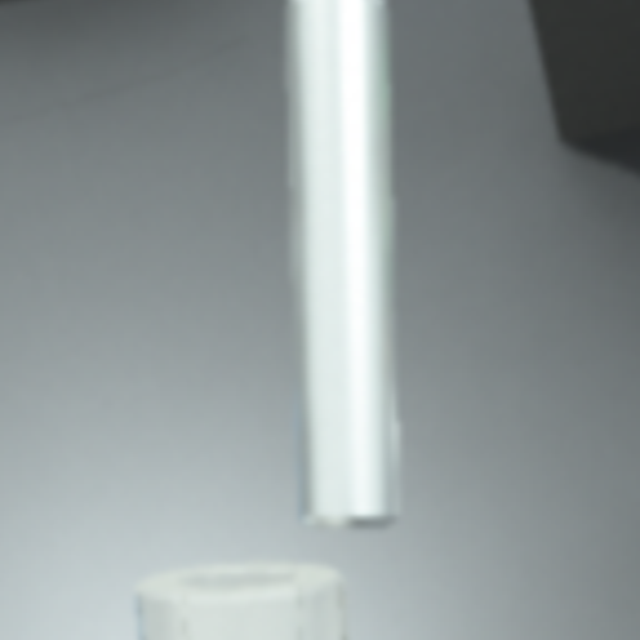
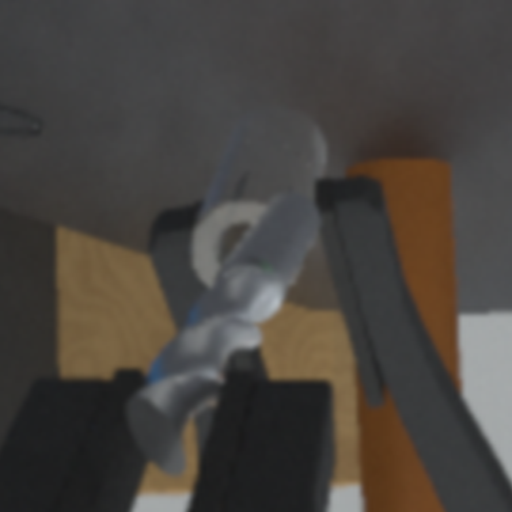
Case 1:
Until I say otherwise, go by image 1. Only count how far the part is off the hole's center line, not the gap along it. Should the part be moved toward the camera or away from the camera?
toward the camera

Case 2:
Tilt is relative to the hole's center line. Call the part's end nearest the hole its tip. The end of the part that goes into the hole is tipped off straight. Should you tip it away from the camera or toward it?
away

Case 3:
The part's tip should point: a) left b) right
b

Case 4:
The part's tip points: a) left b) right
a

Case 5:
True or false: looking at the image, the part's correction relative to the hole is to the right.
False

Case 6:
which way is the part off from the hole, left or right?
right
